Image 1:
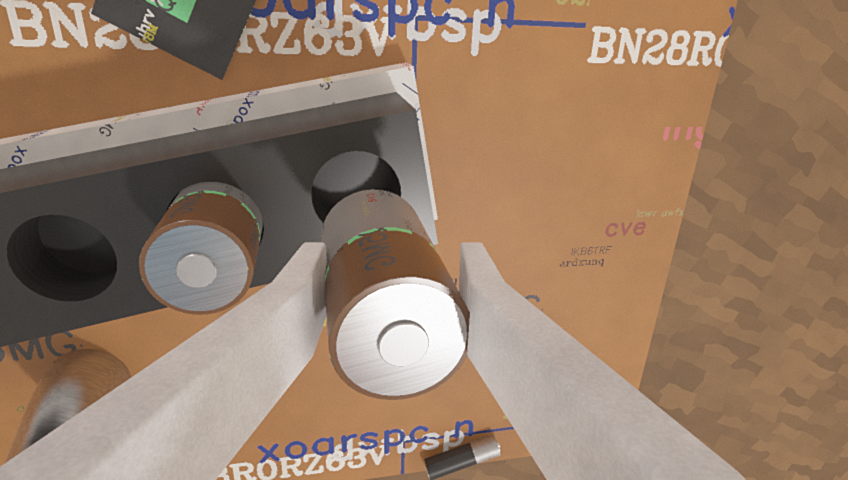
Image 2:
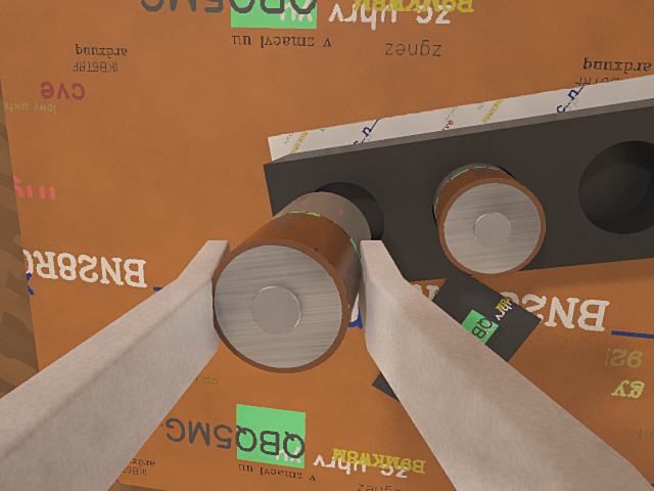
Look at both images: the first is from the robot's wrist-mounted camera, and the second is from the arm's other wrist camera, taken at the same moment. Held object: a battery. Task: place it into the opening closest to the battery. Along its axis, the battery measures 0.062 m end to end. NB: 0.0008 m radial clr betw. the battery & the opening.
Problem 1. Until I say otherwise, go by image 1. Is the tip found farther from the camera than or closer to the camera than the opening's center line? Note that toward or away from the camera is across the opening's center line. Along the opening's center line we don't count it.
Farther

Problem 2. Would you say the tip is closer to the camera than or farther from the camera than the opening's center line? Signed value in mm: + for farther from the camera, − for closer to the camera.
3.0

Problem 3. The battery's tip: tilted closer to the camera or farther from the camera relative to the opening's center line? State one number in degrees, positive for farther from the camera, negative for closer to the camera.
0.0

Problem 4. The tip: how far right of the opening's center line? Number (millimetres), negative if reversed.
1.1
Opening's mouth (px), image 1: (357, 195)
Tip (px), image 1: (372, 237)
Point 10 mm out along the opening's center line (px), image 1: (359, 203)
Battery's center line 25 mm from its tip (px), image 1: (382, 271)
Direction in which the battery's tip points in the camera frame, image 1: [-0.21, -0.41, 0.89]
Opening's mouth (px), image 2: (341, 224)
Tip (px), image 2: (322, 239)
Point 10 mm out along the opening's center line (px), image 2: (338, 229)
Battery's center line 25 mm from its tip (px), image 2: (308, 261)
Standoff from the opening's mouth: 35.7 mm
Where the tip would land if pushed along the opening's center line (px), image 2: (337, 217)
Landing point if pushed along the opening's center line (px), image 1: (361, 201)

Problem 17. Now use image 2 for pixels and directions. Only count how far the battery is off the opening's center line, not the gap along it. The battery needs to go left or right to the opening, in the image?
Right
